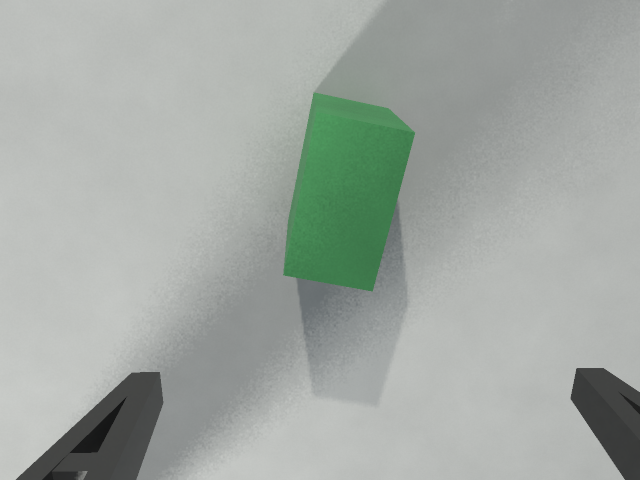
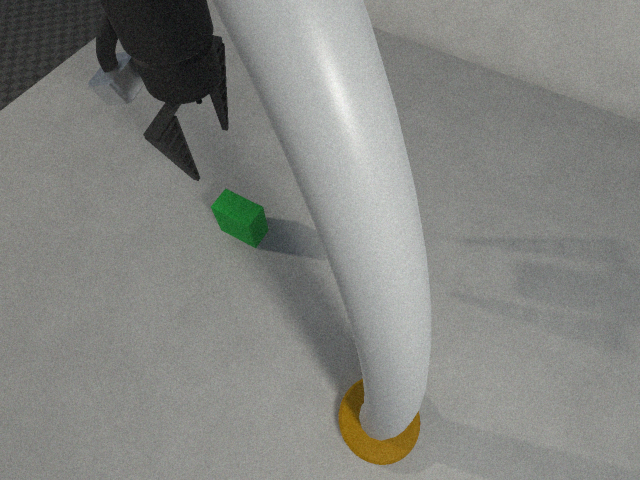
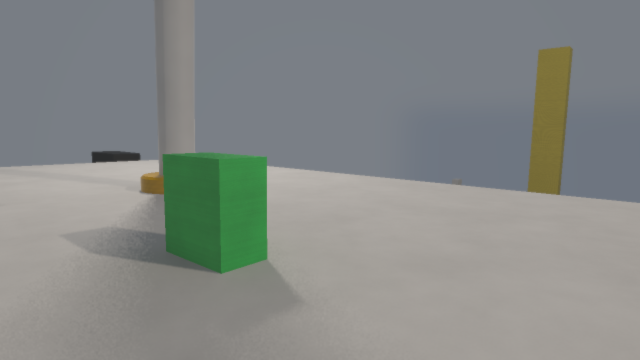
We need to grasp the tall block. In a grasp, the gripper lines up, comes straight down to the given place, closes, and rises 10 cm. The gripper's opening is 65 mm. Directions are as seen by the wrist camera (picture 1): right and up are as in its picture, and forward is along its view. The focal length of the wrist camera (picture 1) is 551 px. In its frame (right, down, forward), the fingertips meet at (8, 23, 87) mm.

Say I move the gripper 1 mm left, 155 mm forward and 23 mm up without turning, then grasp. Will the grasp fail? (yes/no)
no
